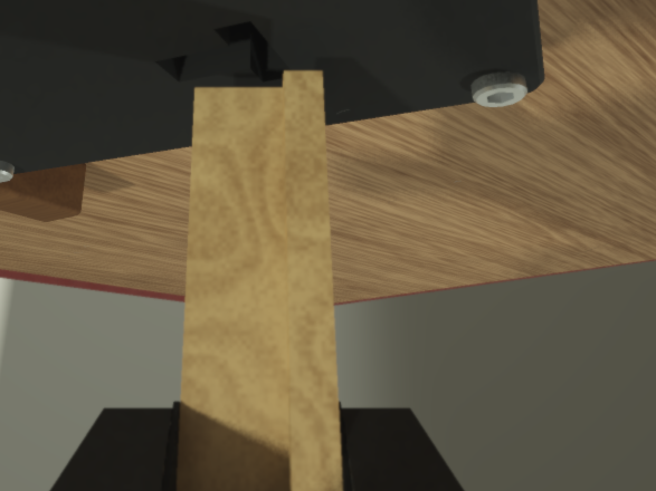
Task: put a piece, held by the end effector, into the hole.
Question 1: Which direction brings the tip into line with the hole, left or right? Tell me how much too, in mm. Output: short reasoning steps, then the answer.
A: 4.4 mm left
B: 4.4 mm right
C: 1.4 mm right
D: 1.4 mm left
Tip at x=257, y=98, hole at x=219, y=61
Gap along the axis ≈ 4.9 mm
Pushed straight in, it lands at x=257, y=60
Its miss has a component of 37.5 px right
Scale that way ≈ 8.62 px/mm
Offset = 37.5 / 8.62 = 4.4 mm
Final answer: A
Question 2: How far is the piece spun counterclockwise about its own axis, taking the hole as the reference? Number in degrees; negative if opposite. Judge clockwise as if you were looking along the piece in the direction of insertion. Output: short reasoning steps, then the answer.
Across its tip, its midline runs from x=196, y=98 to x=317, y=98
Matched to the hole, that would run from x=203, y=107 to x=314, y=88
So it's rolled about 23° clockwise
Final answer: -23
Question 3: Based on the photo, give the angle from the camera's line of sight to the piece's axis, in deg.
65
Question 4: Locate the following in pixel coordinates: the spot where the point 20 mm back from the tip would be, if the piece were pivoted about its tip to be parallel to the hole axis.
x=257, y=280
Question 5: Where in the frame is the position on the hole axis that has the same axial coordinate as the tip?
x=218, y=99
